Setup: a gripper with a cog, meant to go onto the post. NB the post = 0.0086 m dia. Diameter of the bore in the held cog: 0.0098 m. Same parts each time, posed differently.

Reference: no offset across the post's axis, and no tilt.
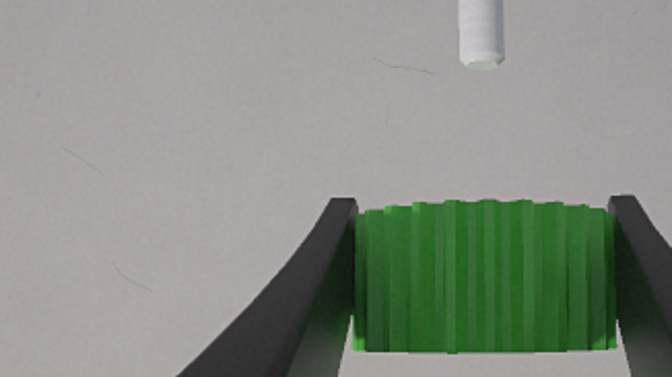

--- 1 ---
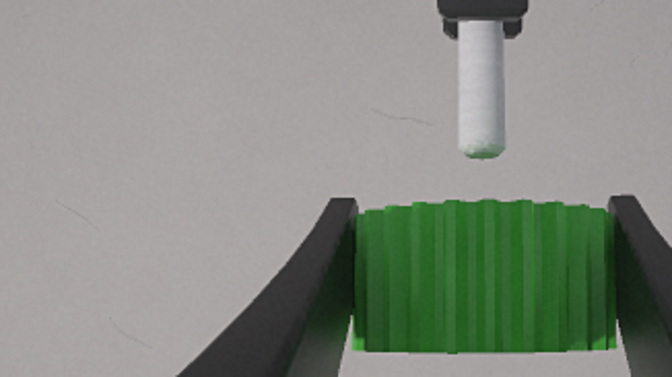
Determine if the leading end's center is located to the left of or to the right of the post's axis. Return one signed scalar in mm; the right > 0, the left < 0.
0
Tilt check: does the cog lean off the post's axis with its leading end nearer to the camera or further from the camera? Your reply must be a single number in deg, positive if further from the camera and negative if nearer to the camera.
0
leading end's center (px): [483, 220]
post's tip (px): [482, 155]
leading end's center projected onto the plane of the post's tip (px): [483, 155]
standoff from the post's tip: 12 mm

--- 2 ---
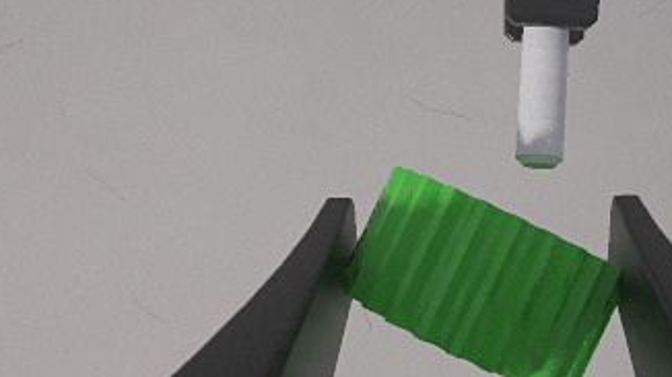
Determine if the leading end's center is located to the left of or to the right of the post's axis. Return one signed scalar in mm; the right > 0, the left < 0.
-4
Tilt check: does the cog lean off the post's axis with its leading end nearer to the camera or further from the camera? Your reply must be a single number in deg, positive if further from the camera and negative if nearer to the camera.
-3
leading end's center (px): [511, 223]
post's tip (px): [538, 165]
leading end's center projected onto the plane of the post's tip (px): [515, 167]
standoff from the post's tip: 10 mm

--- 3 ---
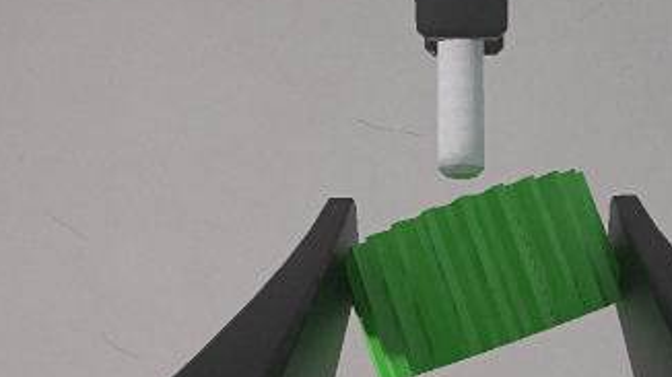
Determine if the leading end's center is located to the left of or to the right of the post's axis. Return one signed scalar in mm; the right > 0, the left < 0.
0
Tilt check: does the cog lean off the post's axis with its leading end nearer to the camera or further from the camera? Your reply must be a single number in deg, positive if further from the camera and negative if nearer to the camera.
+1
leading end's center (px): [462, 220]
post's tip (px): [461, 176]
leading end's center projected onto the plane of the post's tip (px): [462, 176]
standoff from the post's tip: 8 mm

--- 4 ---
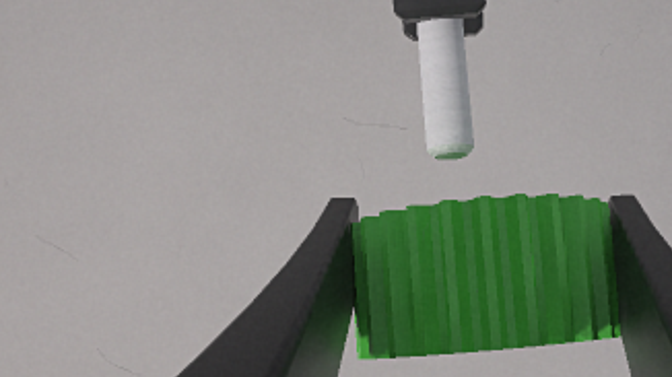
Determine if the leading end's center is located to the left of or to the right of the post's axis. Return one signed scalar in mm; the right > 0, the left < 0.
+4
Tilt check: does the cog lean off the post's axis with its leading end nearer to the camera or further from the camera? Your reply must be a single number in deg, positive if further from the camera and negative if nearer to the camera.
+1
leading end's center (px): [479, 219]
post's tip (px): [451, 156]
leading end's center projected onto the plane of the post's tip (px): [473, 157]
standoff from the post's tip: 12 mm

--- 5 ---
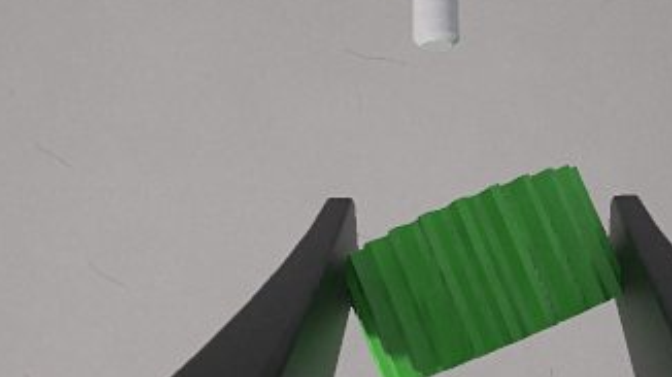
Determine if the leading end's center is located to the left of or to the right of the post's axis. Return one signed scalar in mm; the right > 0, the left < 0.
+3
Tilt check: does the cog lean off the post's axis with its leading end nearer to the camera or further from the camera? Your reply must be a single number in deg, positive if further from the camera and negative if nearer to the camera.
+1
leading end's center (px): [458, 221]
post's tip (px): [436, 46]
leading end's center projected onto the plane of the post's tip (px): [454, 50]
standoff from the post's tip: 32 mm

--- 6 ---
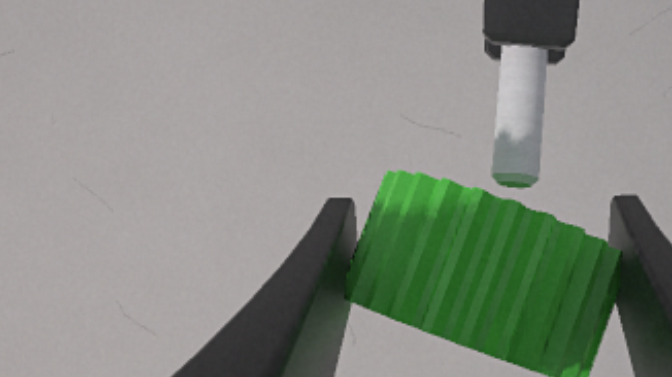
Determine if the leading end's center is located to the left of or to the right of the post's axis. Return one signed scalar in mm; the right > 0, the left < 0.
-1
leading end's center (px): [506, 220]
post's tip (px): [514, 184]
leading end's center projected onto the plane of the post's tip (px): [509, 186]
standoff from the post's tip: 6 mm

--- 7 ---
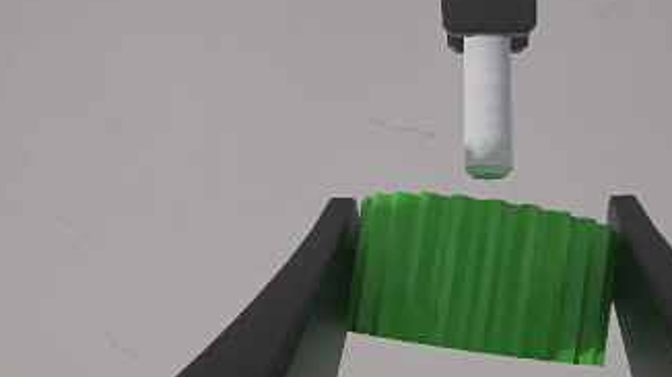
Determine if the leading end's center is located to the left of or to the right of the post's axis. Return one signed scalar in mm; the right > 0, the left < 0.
0
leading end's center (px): [490, 220]
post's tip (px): [488, 176]
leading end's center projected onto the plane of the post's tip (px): [490, 181]
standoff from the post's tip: 7 mm
